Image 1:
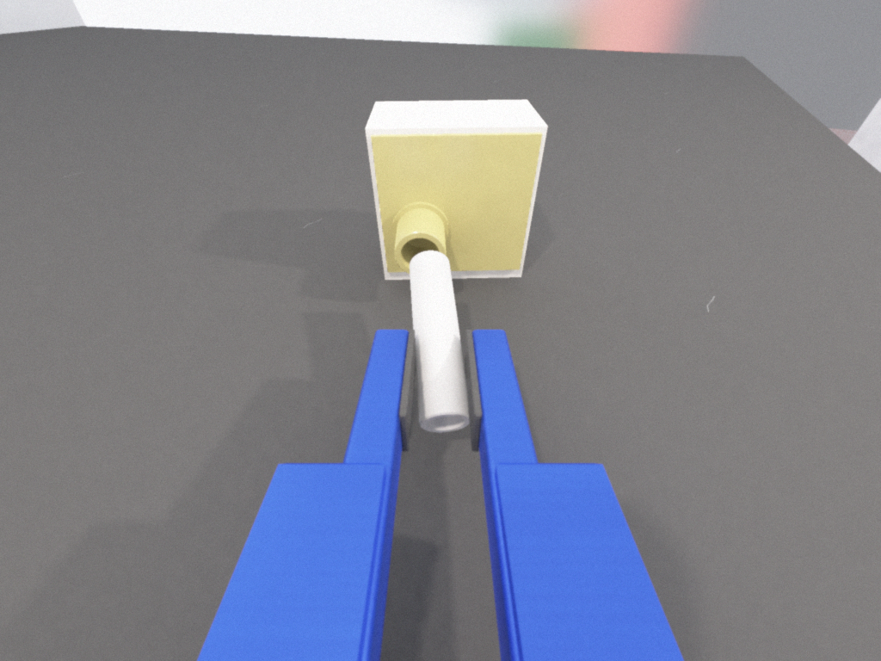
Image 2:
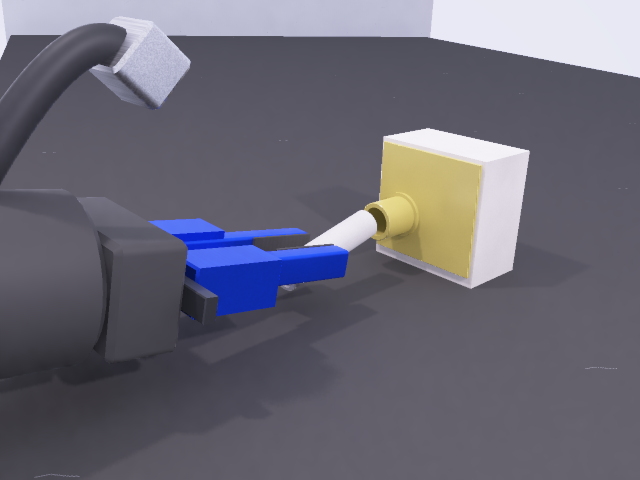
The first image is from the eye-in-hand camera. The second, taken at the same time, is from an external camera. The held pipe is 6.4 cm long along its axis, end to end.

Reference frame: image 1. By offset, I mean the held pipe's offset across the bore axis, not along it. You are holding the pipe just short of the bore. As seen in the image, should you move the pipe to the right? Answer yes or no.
No

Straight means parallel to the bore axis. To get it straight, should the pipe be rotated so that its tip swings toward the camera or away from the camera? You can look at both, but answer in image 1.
Away from the camera

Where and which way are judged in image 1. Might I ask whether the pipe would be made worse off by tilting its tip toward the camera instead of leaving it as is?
Yes

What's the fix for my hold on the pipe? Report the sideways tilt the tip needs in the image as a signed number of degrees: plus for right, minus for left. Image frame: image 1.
4°

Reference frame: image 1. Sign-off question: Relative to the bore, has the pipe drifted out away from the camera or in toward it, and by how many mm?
In toward the camera, 3.1 mm

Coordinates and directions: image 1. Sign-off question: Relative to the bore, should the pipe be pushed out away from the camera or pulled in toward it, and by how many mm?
Out away from the camera, 3.1 mm

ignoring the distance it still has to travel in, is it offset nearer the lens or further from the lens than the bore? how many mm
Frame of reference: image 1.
nearer the lens, 3.1 mm
